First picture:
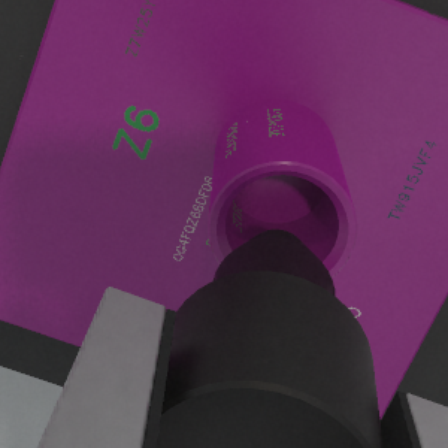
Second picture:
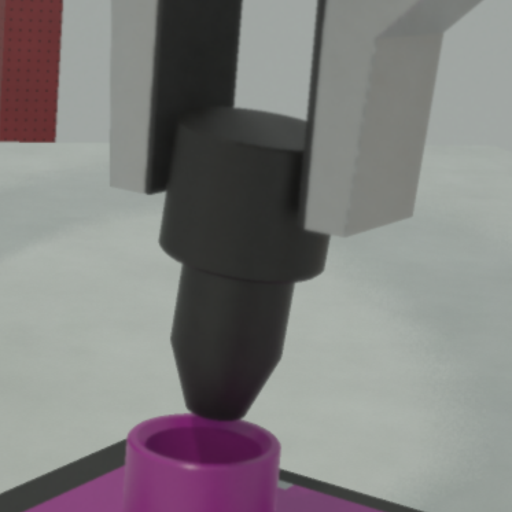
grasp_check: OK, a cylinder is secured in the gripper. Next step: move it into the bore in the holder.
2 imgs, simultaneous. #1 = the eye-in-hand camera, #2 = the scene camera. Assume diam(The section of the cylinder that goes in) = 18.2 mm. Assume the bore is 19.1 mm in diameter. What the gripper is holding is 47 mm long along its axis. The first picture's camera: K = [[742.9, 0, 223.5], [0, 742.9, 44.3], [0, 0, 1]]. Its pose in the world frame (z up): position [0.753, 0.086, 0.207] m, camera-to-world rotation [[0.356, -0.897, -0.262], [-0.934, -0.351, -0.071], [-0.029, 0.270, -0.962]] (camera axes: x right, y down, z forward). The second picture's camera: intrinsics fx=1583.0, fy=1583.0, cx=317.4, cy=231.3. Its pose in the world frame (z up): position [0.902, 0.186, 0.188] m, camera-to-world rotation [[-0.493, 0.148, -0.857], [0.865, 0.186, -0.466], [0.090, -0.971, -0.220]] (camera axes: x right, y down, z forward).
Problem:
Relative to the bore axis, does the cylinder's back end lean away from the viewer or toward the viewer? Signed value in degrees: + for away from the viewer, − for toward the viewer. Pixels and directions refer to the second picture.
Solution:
-3.1

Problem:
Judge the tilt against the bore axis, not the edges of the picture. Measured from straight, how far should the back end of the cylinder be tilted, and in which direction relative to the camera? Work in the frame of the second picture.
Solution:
3.1°, away from the camera

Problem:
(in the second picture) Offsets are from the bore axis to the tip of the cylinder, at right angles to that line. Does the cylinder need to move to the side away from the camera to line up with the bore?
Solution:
No

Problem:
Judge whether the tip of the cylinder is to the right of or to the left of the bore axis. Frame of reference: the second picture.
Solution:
right

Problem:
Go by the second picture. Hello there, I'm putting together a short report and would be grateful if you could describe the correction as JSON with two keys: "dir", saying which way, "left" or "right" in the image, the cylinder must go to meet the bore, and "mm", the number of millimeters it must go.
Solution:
{"dir": "left", "mm": 1.4}

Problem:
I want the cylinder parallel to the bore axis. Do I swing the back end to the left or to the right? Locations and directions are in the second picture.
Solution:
left

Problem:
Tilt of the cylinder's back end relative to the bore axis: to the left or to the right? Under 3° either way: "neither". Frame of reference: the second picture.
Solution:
right
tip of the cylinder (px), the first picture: (276, 257)
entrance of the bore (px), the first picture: (282, 231)
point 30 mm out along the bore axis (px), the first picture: (293, 352)
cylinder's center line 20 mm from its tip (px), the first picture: (269, 333)
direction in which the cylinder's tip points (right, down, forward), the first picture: [0.12, -0.23, 0.97]
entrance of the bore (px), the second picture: (204, 439)
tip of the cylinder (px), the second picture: (215, 408)
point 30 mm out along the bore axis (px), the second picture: (218, 259)
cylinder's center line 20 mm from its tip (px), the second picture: (235, 293)
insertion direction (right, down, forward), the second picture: [-0.09, 0.97, 0.22]
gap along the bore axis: 0.46 cm
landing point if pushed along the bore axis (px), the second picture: (213, 435)
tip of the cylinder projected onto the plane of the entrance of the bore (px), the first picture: (275, 242)

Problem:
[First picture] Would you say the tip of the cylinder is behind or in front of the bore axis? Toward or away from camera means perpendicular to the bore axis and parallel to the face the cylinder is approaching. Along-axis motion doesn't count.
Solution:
behind

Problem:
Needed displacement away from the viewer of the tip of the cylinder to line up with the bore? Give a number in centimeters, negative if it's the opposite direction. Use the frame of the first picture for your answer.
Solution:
-0.20
